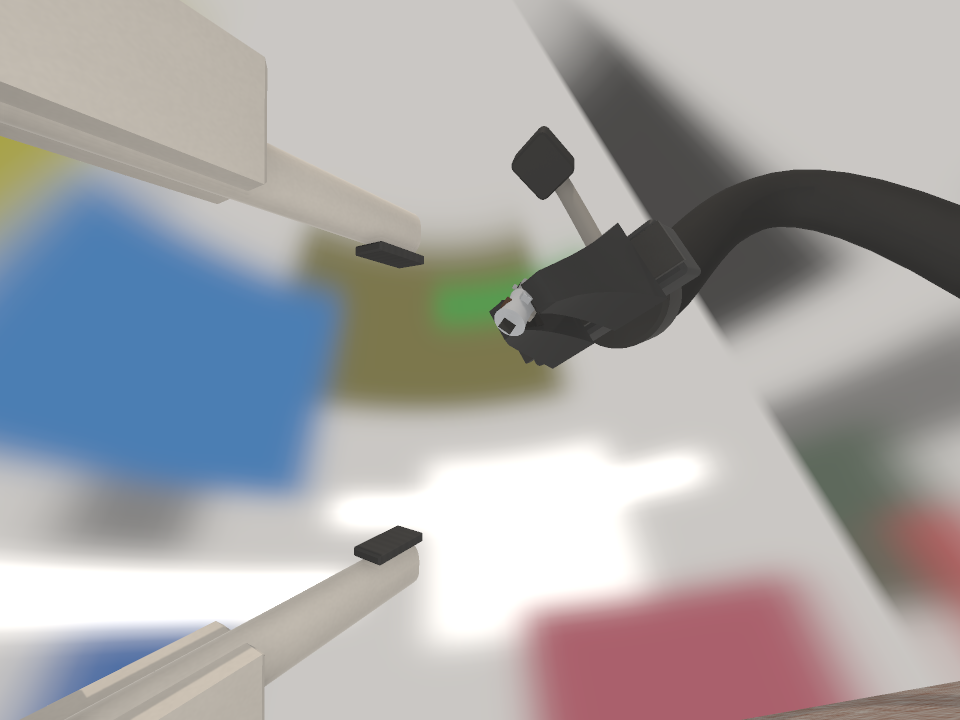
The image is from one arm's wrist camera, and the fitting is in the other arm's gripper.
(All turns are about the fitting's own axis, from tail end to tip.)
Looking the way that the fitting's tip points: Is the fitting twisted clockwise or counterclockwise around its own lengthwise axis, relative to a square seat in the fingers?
Clockwise
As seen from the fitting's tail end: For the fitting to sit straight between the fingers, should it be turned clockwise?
No
